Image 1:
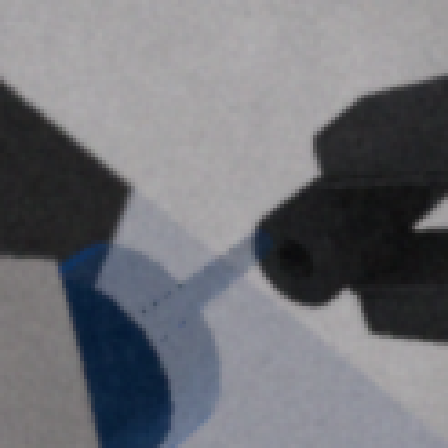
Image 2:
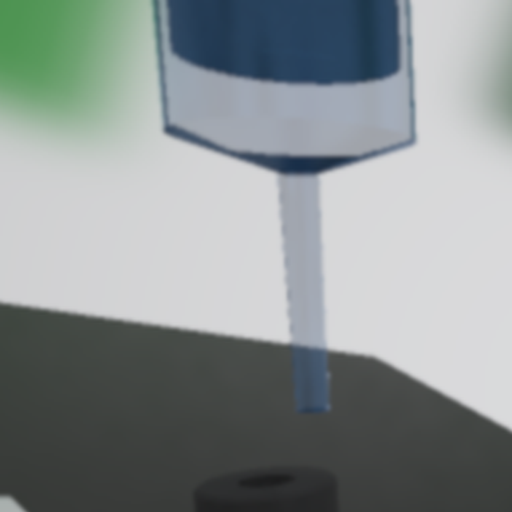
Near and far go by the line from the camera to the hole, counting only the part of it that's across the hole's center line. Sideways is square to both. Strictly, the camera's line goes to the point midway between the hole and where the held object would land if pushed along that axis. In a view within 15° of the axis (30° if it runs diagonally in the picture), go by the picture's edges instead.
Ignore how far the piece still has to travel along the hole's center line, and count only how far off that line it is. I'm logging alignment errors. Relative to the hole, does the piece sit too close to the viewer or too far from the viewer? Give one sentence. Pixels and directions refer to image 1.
It sits too close to the viewer.
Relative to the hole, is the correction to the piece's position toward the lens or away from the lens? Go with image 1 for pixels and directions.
Away from the lens
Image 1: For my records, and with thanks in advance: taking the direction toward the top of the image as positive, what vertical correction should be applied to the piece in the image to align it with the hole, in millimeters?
-4 mm
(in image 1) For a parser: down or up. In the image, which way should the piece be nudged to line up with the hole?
down
